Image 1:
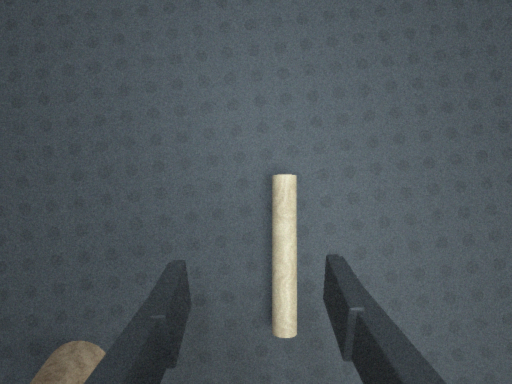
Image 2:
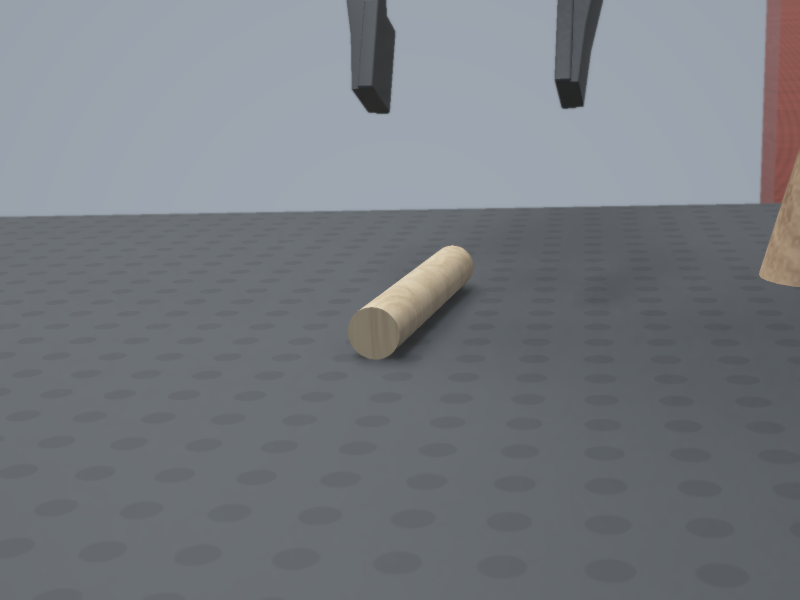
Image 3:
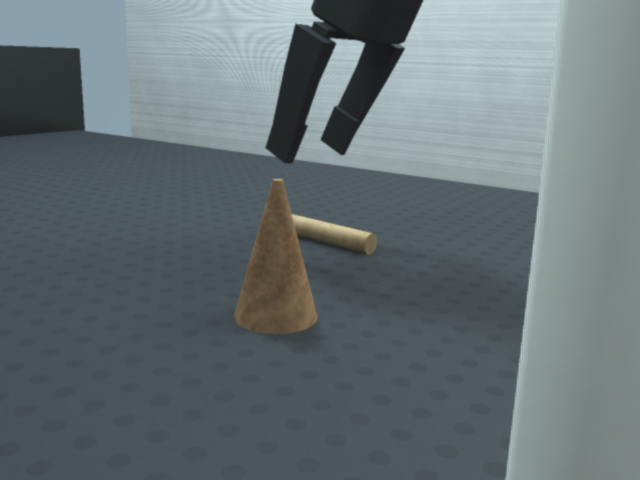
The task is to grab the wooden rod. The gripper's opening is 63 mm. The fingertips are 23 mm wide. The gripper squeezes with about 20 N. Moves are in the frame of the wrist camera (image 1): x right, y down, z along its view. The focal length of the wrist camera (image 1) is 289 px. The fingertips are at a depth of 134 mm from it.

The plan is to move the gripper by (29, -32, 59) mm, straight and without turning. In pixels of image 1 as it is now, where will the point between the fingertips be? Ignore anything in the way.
(300, 205)

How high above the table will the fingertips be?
23 mm

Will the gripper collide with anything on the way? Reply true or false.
false

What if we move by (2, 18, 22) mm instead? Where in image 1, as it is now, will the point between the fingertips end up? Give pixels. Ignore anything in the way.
(259, 301)

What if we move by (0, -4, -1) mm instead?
(256, 270)

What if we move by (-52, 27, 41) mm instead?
(170, 304)

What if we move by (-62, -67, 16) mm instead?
(138, 142)
